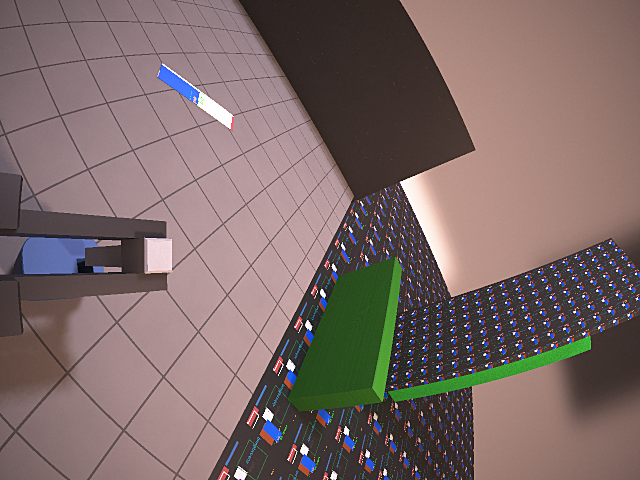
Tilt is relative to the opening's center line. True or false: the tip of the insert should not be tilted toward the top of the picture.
True
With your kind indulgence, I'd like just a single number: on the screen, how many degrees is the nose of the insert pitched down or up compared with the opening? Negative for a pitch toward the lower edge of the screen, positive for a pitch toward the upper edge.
+14°
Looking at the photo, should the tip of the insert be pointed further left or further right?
It should be pointed further right.
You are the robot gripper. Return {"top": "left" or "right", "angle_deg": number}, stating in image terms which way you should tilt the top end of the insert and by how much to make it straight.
{"top": "left", "angle_deg": 9}
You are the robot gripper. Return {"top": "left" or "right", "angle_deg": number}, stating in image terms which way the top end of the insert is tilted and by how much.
{"top": "right", "angle_deg": 9}
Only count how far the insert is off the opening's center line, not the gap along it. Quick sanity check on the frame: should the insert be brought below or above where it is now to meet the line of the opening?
Below
